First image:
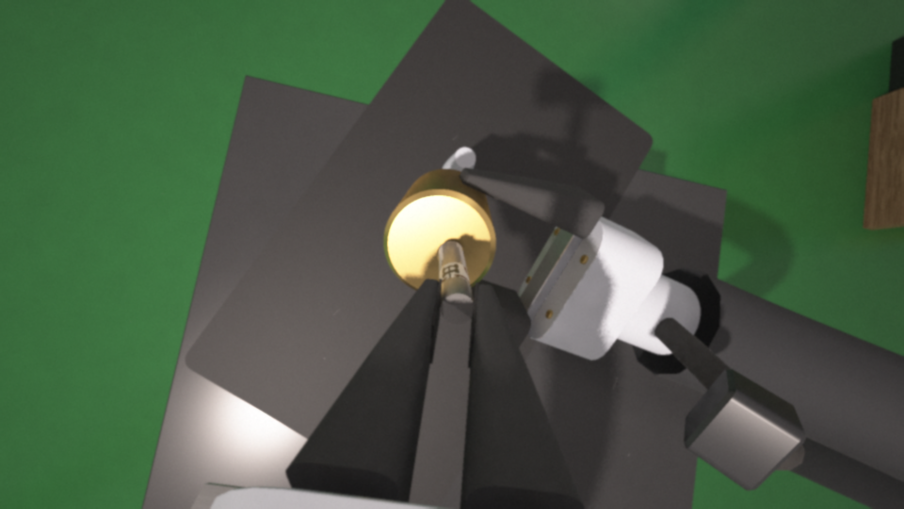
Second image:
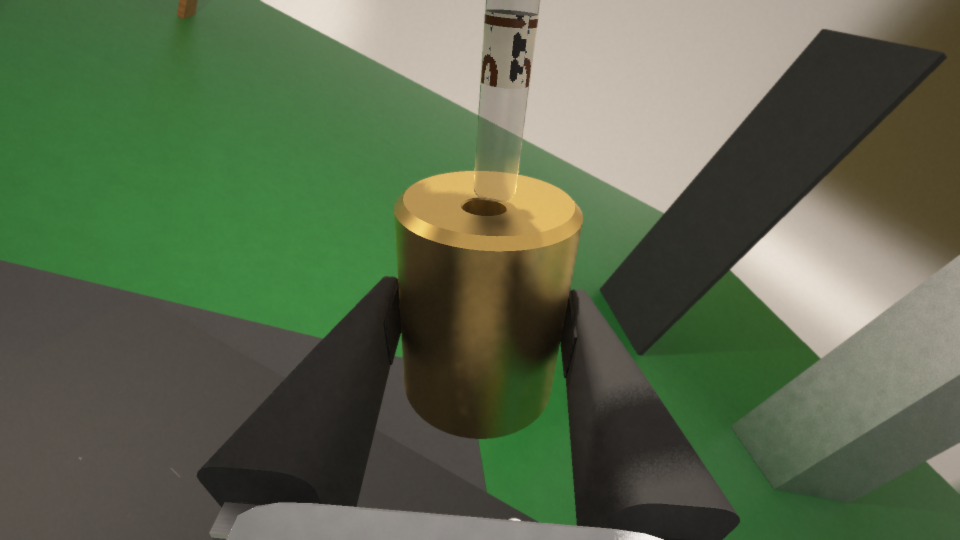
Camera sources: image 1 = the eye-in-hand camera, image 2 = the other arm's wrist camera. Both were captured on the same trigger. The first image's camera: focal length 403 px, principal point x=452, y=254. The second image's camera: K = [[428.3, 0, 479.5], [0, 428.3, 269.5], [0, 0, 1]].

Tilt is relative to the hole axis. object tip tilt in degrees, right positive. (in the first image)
-4.5
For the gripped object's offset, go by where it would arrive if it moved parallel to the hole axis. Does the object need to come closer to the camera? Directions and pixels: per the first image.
No.
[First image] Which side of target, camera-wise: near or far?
Near.
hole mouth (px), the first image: x=450, y=254
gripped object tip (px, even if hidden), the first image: x=450, y=251
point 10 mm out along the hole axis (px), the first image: x=449, y=262
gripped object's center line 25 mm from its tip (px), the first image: x=453, y=275
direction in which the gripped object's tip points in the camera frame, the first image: [-0.05, -0.35, 0.94]
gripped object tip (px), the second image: x=494, y=193
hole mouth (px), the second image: x=484, y=206
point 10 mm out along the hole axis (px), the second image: x=486, y=166
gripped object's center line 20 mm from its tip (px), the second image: x=502, y=109
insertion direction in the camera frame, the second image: [-0.05, 0.86, 0.51]
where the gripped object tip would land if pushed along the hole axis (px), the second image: x=493, y=205
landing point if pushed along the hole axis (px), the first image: x=450, y=249
